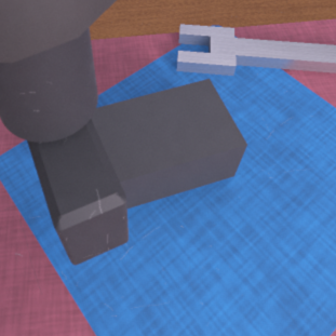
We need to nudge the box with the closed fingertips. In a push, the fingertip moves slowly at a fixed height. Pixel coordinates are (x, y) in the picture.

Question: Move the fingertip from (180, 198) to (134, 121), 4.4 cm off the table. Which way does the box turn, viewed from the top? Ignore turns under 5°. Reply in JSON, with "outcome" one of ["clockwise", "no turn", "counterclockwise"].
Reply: {"outcome": "clockwise"}
